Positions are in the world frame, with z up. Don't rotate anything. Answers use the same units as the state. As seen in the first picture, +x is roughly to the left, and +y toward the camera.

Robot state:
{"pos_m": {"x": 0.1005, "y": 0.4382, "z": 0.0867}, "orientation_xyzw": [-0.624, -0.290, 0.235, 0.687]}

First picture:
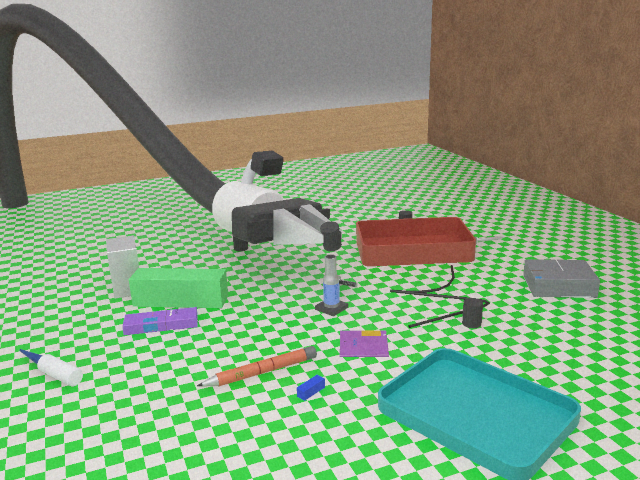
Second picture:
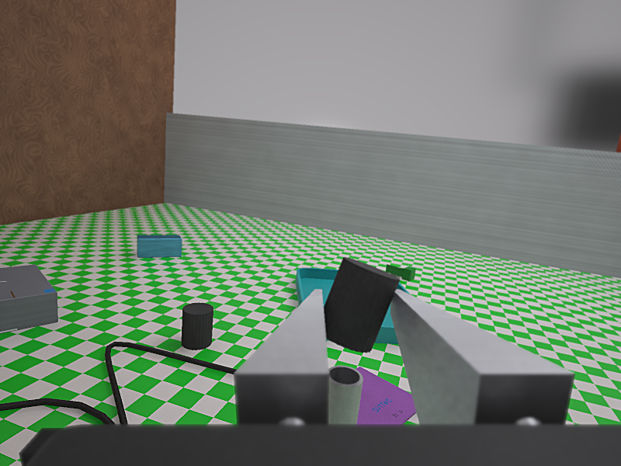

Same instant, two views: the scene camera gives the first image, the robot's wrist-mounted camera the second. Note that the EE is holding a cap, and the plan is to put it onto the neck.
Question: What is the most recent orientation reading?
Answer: [-0.624, -0.290, 0.235, 0.687]
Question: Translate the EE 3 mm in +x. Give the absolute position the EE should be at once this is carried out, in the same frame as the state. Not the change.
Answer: {"x": 0.1035, "y": 0.4382, "z": 0.0867}
